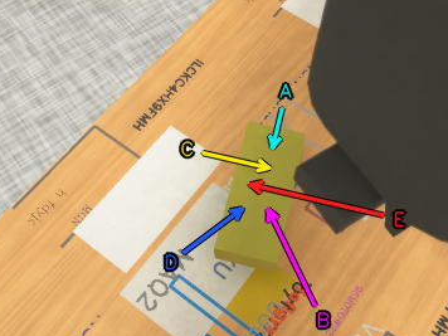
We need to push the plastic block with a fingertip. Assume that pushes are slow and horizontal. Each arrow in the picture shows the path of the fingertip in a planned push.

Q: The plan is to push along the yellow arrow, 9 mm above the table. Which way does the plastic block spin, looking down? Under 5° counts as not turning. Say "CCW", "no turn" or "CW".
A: CW
